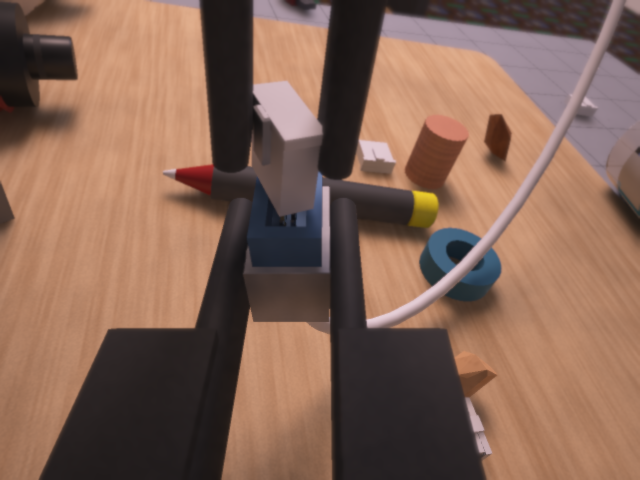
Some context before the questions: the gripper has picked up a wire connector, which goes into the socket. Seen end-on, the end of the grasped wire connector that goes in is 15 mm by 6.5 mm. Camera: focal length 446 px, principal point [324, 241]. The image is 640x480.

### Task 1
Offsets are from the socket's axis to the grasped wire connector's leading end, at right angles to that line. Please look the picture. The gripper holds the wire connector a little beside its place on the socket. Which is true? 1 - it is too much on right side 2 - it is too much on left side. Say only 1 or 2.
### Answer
2
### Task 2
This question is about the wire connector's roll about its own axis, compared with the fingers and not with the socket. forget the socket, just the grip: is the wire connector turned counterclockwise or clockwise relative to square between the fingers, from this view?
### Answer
counterclockwise
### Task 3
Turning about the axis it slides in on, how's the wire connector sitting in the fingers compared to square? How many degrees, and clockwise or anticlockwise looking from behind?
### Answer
23 degrees anticlockwise
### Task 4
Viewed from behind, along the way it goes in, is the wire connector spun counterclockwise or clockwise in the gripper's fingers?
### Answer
counterclockwise
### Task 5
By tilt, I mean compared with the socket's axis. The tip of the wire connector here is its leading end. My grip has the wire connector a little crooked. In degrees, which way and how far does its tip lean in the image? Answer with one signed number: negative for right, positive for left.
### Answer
7°
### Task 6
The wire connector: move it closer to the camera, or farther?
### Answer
Closer
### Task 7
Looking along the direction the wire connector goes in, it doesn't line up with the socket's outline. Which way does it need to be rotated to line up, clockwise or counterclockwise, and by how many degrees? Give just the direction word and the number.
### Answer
clockwise 25
